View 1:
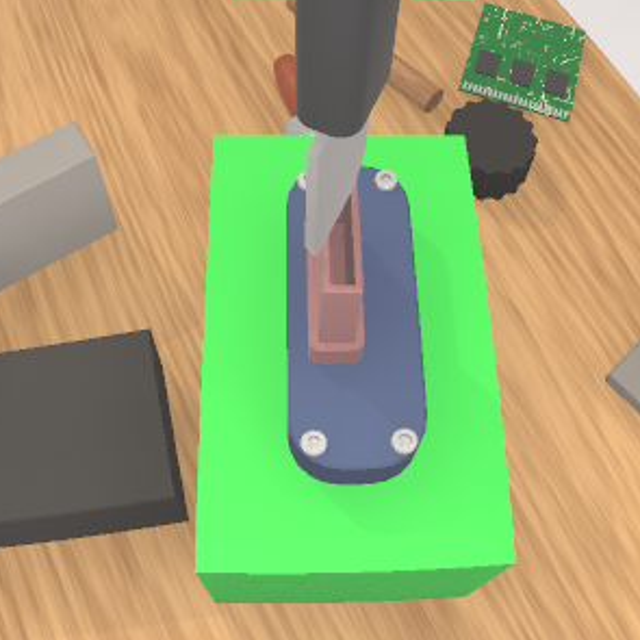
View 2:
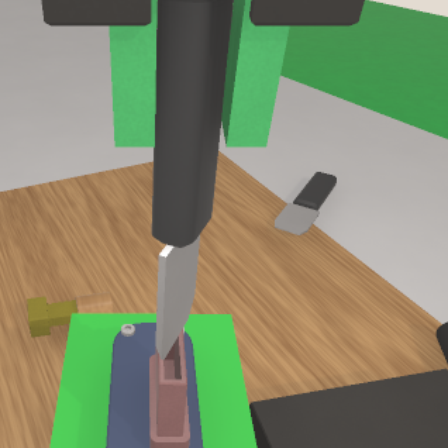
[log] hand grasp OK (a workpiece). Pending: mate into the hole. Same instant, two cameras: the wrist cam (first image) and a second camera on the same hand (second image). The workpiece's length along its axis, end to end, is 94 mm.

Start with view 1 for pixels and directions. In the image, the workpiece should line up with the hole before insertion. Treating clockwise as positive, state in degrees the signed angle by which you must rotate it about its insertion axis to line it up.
-25°
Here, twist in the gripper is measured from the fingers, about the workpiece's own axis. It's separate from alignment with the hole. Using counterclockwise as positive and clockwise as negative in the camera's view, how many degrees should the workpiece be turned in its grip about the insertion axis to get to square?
+25°
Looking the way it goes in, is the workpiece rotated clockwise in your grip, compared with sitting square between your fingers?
Yes
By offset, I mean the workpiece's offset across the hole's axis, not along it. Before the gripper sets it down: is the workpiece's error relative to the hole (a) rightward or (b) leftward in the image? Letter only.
b
